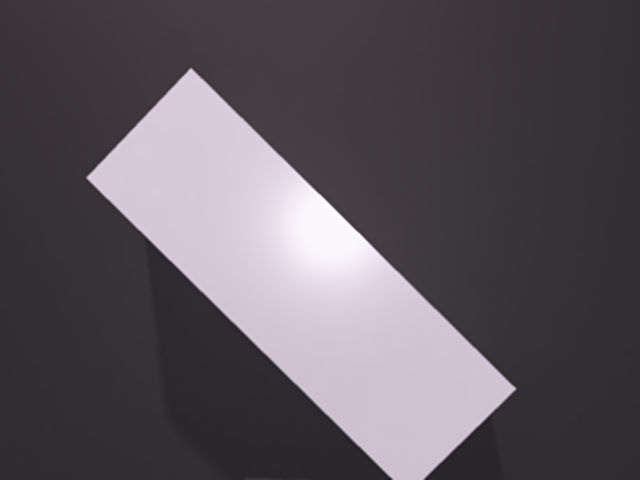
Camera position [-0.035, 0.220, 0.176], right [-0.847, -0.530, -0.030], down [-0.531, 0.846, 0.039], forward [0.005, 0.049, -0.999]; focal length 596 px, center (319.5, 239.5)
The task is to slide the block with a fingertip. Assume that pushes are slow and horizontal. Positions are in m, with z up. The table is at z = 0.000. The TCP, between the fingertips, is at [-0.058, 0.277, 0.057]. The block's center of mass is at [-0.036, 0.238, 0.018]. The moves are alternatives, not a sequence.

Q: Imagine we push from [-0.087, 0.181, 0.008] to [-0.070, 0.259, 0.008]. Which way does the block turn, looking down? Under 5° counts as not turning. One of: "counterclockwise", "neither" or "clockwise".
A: clockwise

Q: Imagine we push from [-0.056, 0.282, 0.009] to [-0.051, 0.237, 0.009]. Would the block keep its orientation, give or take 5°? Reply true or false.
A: false
